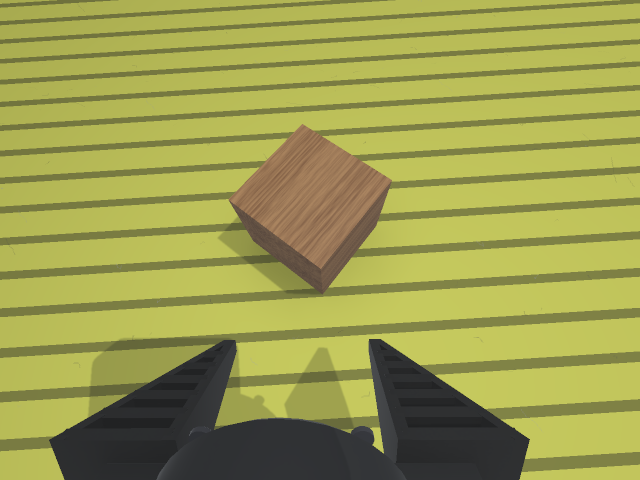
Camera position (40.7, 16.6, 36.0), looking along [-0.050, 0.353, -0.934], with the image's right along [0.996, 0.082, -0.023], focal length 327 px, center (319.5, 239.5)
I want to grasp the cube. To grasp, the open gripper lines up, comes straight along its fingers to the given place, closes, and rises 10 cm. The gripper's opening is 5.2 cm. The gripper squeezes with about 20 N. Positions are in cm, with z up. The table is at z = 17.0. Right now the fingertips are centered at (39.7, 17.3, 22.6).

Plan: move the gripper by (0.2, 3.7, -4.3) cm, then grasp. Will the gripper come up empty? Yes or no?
Yes
